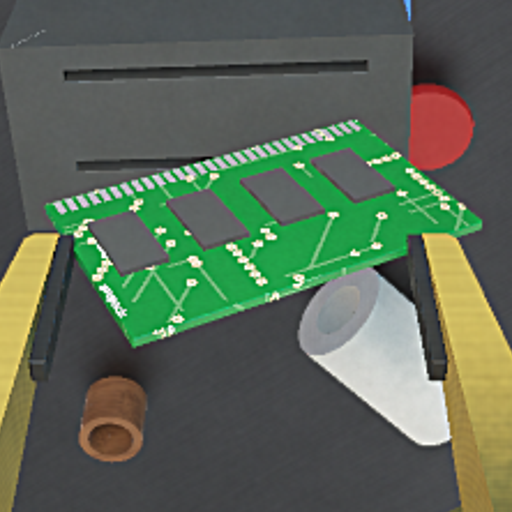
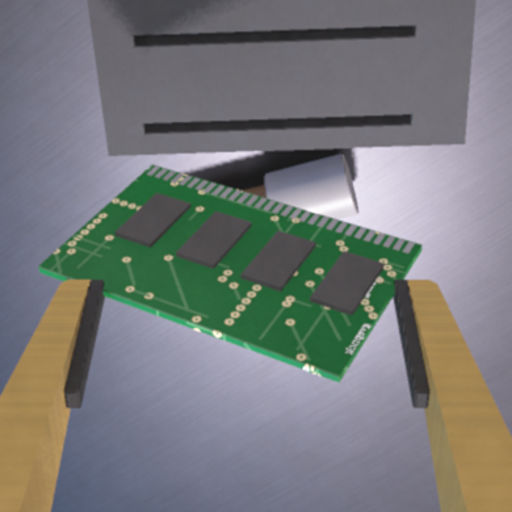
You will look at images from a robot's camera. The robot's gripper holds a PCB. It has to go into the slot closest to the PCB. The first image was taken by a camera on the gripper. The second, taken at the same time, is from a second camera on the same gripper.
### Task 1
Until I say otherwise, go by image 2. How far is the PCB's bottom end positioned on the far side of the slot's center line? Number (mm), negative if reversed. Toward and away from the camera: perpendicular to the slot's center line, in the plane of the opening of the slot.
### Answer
0.0
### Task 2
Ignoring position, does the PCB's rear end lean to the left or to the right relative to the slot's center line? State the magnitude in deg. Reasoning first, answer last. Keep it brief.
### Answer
Leading end at (279, 204)
30 mm back along its center line: (204, 290)
If it were straight, that would be at (282, 297)
The difference has a component of 77.6 px to the left
At about 5.54 px/mm, that's 77.6 / 5.54 = 14.0 mm
Its rear end leans asin(14.0 / 30) = 28° that way, so its leading end points to the right
So: Left, 28 degrees
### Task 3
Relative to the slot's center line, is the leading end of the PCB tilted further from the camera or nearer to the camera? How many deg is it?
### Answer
Nearer, 1 degree
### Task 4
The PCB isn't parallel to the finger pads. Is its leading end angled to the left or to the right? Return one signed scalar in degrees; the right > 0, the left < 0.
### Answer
28
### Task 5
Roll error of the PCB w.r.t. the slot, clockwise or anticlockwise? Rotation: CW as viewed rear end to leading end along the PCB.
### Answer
Clockwise
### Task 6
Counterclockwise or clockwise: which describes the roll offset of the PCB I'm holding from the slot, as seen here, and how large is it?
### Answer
Clockwise, 2°.
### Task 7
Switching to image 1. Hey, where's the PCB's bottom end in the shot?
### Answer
(209, 162)
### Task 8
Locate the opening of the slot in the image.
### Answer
(215, 71)
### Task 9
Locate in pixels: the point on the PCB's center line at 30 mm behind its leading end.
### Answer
(291, 249)
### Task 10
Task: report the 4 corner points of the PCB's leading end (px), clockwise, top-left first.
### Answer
(50, 202), (350, 120), (350, 127), (51, 210)
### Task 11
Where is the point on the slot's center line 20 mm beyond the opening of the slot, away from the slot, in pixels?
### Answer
(212, 122)
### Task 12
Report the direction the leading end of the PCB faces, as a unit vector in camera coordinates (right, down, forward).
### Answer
[-0.47, -0.41, 0.78]
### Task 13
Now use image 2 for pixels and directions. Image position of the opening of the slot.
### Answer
(277, 124)
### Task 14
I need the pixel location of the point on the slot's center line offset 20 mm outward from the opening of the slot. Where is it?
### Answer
(278, 169)
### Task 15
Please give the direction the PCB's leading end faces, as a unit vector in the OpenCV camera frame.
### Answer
[0.47, -0.49, 0.74]
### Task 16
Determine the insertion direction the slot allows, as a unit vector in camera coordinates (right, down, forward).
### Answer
[0.00, -0.51, 0.86]
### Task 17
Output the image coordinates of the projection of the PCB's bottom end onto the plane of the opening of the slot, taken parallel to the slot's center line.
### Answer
(277, 124)
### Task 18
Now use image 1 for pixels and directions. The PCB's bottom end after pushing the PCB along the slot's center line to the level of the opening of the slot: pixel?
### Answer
(215, 71)
